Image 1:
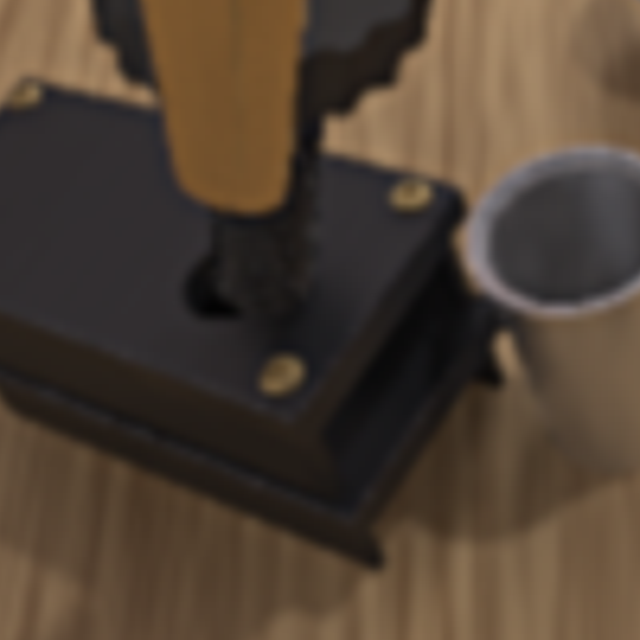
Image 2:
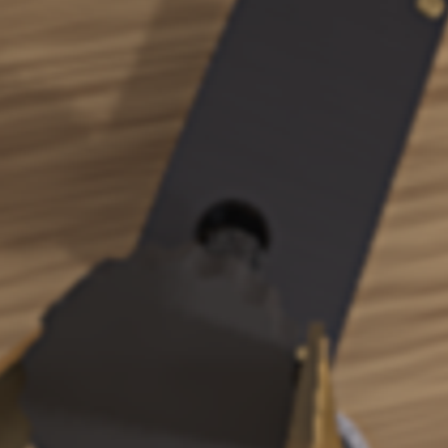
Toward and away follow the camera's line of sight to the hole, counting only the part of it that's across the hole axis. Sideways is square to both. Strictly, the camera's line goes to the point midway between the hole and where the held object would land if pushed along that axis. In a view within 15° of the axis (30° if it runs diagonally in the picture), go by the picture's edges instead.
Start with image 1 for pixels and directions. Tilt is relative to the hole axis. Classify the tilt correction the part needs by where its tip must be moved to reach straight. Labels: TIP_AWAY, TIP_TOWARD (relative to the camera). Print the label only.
TIP_TOWARD
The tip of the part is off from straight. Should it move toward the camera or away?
toward
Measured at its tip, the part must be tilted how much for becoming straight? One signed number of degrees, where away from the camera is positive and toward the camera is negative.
-22°
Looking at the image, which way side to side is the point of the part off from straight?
Left
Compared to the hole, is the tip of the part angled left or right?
Left.
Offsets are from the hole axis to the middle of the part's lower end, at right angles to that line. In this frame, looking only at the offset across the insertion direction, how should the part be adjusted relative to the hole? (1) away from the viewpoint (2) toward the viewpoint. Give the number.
1
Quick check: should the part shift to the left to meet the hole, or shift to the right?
It should shift to the left.
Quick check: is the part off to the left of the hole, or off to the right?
It's off to the right.
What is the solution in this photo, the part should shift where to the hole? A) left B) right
A
